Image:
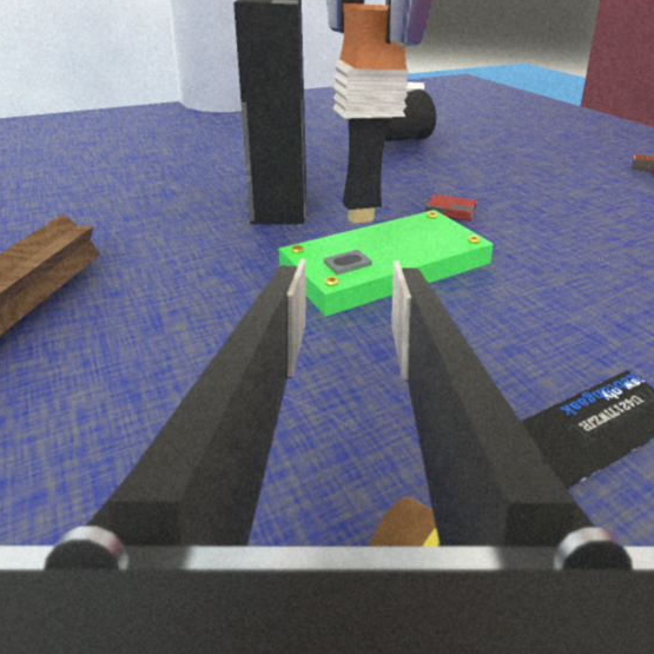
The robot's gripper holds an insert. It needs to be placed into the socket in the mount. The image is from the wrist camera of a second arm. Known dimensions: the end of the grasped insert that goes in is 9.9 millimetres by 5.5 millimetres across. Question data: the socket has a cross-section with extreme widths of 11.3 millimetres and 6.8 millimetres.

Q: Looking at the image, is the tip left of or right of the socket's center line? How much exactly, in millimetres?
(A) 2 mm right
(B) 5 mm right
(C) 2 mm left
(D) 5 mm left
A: B
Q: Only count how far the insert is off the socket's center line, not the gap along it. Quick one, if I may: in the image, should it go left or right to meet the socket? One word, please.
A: left
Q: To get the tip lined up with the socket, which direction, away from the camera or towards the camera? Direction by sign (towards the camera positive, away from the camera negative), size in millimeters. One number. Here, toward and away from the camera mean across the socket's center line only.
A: +5
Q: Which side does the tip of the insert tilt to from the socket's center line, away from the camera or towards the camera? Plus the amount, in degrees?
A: 0 degrees
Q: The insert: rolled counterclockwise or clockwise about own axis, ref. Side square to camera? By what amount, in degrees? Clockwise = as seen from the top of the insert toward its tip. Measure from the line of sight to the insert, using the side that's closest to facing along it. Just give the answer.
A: counterclockwise, 22 degrees
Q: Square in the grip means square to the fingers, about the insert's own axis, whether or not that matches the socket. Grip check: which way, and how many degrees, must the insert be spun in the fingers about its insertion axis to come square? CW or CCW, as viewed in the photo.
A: CCW 23°
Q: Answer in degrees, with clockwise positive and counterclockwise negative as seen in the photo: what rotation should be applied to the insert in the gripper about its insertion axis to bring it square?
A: -23°
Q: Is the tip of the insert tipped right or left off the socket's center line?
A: left
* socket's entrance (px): (347, 259)
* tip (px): (360, 219)
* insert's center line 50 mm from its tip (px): (370, 83)
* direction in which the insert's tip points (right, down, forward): [-0.07, 0.90, 0.44]
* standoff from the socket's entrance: 14 mm
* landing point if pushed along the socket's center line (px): (360, 253)
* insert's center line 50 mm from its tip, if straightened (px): (363, 83)
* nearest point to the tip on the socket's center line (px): (347, 225)
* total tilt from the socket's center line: 3 degrees
